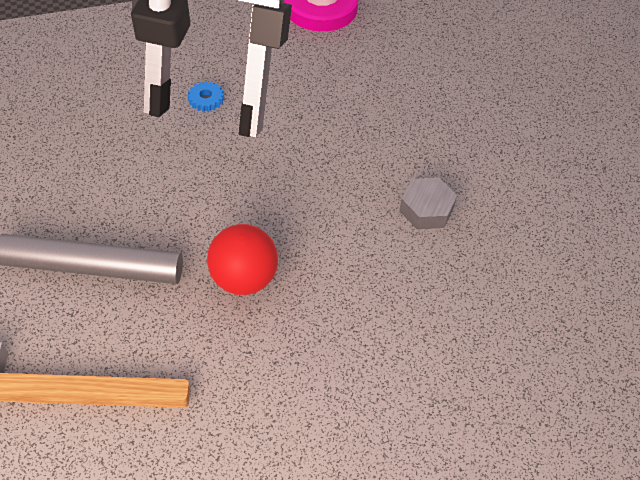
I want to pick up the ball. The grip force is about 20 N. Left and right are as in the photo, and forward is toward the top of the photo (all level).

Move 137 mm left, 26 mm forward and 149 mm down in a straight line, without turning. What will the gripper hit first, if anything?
Nothing
